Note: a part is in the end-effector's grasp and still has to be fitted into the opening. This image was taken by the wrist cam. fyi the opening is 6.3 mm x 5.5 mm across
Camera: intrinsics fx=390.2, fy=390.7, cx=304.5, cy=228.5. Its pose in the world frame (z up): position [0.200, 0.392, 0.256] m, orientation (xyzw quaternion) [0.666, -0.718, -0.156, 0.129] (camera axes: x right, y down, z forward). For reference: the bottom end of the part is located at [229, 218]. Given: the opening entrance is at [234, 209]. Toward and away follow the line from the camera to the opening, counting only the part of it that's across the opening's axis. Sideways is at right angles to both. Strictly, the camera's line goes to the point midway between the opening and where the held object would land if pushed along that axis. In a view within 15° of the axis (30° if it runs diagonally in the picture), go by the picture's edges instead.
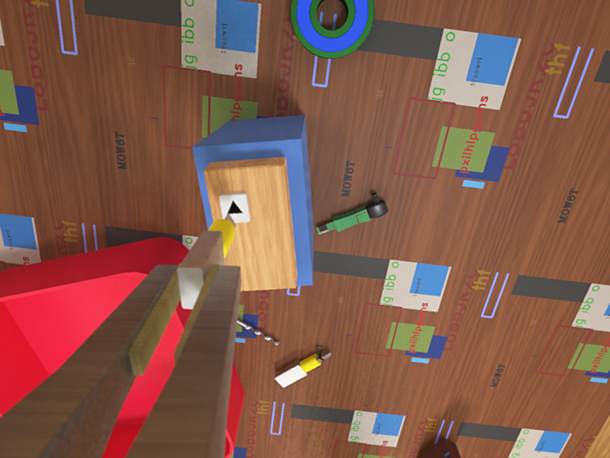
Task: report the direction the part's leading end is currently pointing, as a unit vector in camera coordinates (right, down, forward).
[0.02, -0.40, 0.92]

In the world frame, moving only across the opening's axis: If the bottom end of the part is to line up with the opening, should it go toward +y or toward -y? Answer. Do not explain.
+y

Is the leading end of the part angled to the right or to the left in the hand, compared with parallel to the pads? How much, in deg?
1 degree right

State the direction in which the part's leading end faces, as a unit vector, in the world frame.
[0.00, 0.00, -1.00]

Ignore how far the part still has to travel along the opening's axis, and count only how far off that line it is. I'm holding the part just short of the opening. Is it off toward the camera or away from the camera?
It's off toward the camera.

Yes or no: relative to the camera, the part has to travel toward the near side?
No

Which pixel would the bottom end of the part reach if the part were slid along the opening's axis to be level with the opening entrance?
[236, 206]

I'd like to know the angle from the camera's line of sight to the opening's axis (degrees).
23

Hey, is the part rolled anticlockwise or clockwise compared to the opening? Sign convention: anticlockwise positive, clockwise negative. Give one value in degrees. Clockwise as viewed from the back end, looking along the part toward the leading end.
-5

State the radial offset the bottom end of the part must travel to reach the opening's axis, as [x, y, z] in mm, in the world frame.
[-1.1, 0.9, 0.0]

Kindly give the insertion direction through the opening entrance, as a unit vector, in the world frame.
[0.00, 0.00, -1.00]

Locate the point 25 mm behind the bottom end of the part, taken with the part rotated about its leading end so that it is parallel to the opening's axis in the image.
[214, 246]

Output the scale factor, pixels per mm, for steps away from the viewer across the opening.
2.1

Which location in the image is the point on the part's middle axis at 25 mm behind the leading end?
[214, 246]
